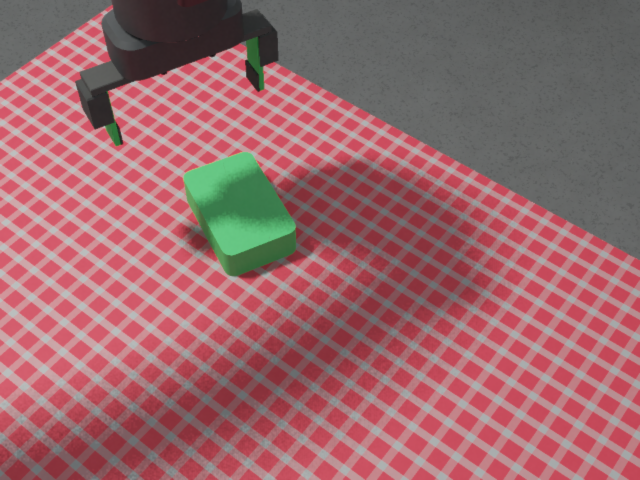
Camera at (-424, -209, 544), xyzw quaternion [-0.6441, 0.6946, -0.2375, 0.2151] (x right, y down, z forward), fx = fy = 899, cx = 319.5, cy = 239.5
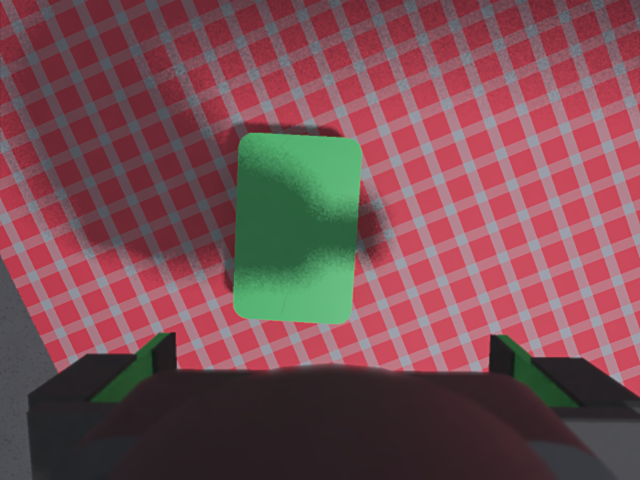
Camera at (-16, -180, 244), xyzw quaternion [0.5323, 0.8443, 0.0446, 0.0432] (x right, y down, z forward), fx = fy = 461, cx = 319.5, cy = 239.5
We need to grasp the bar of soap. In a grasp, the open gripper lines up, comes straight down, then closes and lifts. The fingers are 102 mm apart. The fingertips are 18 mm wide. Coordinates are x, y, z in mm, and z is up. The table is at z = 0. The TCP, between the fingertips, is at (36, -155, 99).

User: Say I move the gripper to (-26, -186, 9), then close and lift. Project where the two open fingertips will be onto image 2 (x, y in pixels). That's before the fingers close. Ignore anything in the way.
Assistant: (228, 161) and (430, 160)

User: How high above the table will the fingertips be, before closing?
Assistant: 9 mm

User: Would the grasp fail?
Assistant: No.
